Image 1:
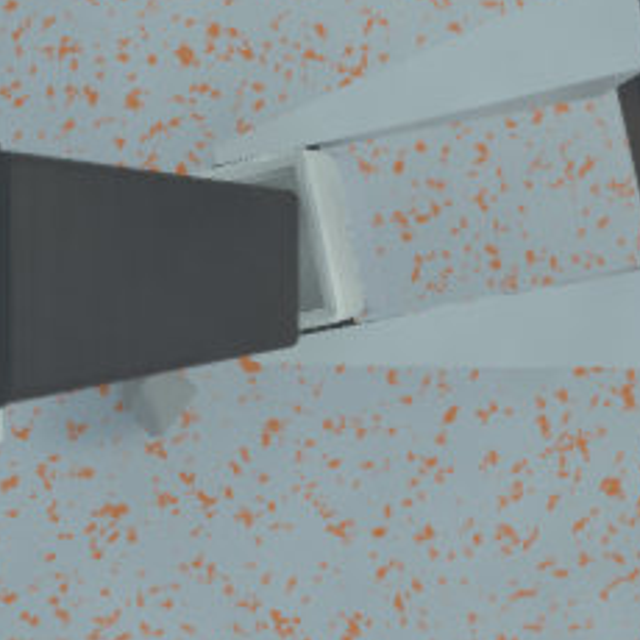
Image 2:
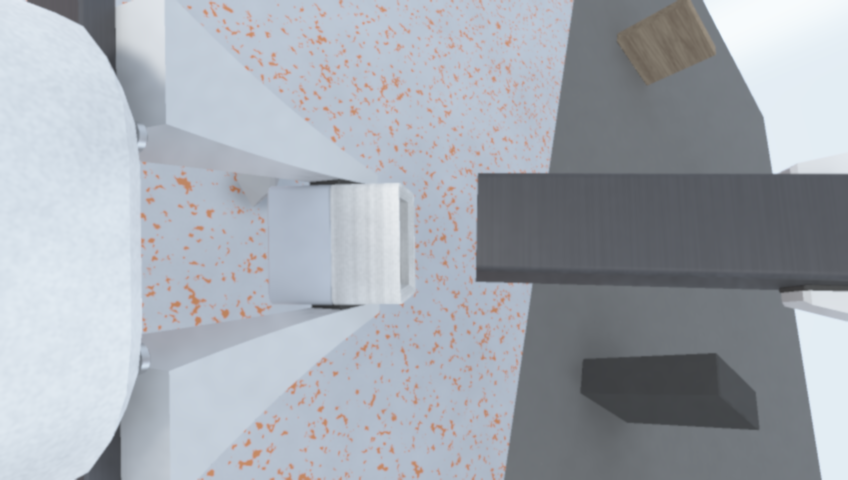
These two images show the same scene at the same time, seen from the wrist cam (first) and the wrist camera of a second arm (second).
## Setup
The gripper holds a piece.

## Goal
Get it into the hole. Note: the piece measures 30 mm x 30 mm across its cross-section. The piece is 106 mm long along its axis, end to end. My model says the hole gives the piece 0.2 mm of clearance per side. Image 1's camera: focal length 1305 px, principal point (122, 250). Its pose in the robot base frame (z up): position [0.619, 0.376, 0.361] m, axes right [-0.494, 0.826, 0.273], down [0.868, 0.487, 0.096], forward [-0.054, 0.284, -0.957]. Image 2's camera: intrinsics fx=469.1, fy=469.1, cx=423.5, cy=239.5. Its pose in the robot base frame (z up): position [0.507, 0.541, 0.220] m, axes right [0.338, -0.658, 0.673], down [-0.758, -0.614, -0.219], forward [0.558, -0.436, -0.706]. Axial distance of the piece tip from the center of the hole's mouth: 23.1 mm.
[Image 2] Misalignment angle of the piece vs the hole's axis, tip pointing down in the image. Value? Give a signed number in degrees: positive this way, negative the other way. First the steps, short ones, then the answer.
Tip at (476, 231)
50 mm back along its center line: (638, 233)
If it were straight, that would be at (638, 227)
The difference has a component of 5.6 px down in the image
At about 3.21 px/mm, that's 5.6 / 3.21 = 1.7 mm
Its rear end leans asin(1.7 / 50) = 2° that way, so its tip points up in the image
Final answer: -2

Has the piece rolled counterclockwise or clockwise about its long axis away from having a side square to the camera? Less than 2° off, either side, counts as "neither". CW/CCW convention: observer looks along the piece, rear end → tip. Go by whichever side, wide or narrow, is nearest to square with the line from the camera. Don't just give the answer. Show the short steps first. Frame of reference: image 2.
Across its tip, its midline runs from (475, 277) to (477, 186)
Square to the camera, that would run from (475, 277) to (477, 184)
So it's rolled about 13° clockwise
Final answer: clockwise

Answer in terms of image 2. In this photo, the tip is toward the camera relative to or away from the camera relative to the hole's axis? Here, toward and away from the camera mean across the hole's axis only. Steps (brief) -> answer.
Image 2: tip at (476, 231), hole at (408, 243)
Image 1: tip at (224, 268), hole at (239, 251)
Let g be the gap along the axis, d the offset away from image 2's camera, and s the offset downward in image 2
s ≈ -3.7 mm
In image 2 it looks 22.2 mm out along the axis: 0.99 g + 0.14 d = 22.2
In image 1 it looks 3.0 mm out along the axis: 0.35 g + 0.93 d + 0.12 s = 3.0
Solving: g = 23.1 mm, d = -5.0 mm
Final answer: toward

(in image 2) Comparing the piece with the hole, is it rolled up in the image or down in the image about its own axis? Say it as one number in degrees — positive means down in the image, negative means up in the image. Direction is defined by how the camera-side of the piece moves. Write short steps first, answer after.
Across its tip, its midline runs from (475, 277) to (477, 186)
Matched to the hole, that would run from (475, 277) to (477, 184)
So it's rolled about 11° up in the image
Final answer: -11

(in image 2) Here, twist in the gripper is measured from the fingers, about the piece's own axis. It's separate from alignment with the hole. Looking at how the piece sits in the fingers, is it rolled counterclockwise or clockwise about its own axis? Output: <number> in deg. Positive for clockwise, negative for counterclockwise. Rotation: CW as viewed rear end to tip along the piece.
2
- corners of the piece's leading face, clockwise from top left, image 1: (153, 192), (298, 188), (299, 348), (154, 343)
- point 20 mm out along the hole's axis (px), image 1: (203, 254)
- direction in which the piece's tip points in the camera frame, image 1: [0.44, 0.00, 0.90]
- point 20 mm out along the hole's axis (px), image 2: (467, 242)
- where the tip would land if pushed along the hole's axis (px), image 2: (405, 232)
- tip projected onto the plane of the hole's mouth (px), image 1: (264, 263)
